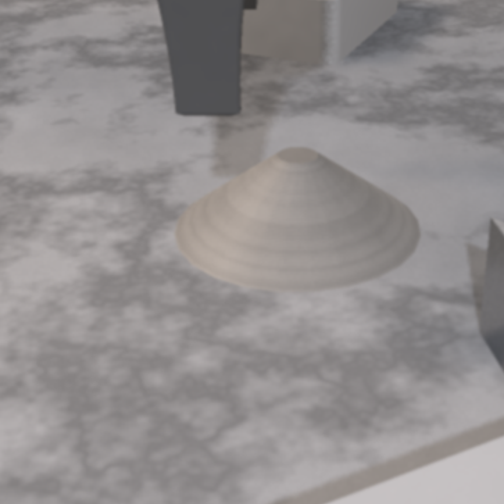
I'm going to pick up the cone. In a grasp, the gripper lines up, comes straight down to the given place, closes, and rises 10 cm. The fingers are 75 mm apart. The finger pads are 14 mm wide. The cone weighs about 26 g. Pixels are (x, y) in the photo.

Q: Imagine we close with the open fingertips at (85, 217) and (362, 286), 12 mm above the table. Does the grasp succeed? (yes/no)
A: no
